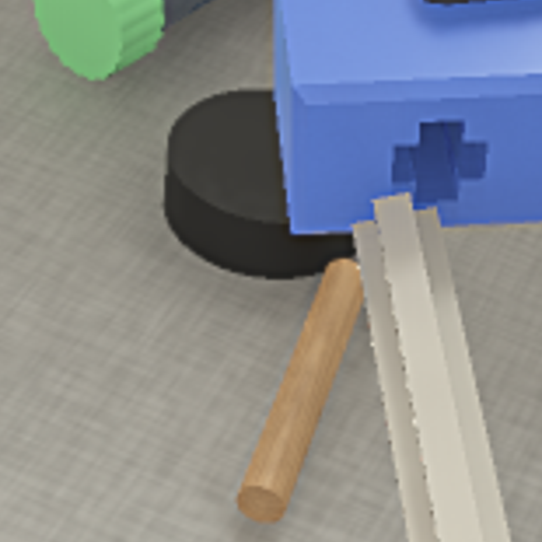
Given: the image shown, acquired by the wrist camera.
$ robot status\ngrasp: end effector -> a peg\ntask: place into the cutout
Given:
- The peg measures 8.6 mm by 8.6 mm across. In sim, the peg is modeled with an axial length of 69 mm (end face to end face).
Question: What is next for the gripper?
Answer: Swing the peg's rear end 2 degrees towards the camera, pivoting on its tip. Turn it 9 degrees clockwise, as seen from its rear end. Move the peg 5.5 mm right and 6.0 mm towards the camera. Then guide it straight in.

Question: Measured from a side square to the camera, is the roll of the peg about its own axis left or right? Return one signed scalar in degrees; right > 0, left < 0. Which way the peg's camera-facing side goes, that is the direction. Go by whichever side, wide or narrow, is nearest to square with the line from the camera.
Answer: 3
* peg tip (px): (395, 225)
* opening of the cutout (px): (439, 162)
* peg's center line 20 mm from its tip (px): (422, 363)
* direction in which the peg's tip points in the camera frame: [-0.09, -0.82, 0.57]
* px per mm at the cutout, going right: 10.3
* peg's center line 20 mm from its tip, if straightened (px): (418, 358)
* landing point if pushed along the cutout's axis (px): (394, 224)
